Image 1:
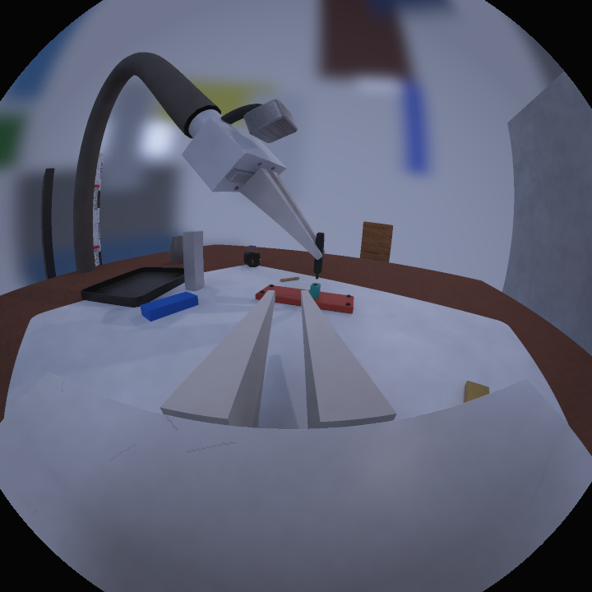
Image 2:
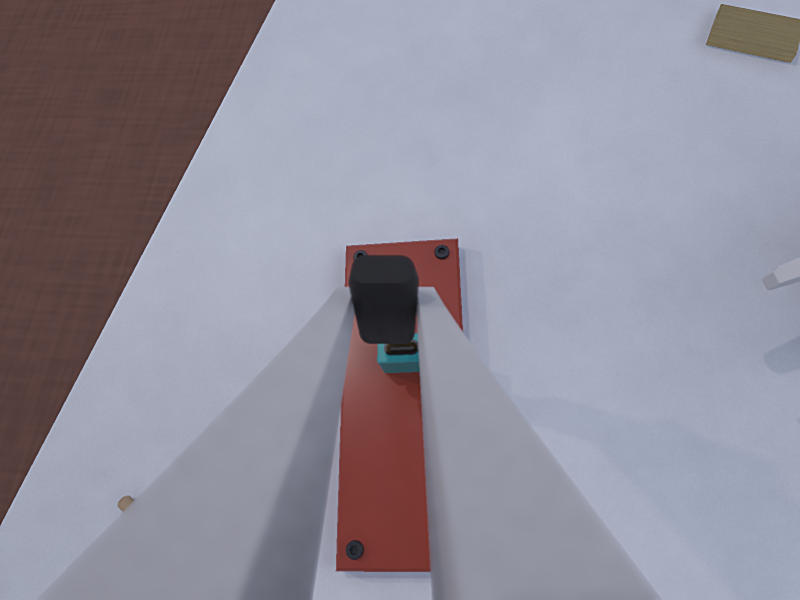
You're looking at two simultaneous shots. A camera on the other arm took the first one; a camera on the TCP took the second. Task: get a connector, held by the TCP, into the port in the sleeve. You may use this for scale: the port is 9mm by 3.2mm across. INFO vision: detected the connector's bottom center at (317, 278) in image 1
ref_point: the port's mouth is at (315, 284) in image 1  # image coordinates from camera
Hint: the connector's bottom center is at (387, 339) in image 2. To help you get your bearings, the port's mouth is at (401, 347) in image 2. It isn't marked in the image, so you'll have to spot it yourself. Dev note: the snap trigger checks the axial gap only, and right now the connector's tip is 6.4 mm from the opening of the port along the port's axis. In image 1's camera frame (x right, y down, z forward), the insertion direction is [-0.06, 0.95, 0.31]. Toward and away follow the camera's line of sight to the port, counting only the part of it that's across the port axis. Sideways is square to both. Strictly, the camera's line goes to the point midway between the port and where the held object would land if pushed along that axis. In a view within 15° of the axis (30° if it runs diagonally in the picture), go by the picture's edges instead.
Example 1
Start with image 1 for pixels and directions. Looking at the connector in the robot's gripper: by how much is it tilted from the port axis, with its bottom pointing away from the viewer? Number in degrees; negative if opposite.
7
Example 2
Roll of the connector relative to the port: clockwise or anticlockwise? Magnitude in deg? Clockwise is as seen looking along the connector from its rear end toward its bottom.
0°
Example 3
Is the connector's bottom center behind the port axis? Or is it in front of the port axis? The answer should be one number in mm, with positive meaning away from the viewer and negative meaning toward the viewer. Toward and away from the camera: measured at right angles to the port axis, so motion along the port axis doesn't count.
3.0
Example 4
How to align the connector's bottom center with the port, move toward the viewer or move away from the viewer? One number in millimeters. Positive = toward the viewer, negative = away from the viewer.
3.0
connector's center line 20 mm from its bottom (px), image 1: (318, 259)
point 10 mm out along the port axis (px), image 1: (316, 275)
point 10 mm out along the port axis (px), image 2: (397, 337)
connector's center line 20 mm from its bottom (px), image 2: (386, 314)
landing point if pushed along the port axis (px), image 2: (391, 346)
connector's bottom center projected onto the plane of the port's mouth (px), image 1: (316, 284)
